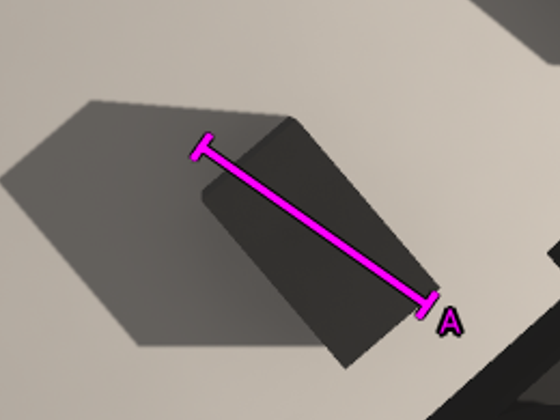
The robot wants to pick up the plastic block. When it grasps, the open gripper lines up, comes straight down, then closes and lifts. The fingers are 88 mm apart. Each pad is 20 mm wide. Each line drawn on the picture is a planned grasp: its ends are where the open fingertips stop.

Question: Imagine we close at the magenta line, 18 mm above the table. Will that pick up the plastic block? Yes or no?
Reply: Yes
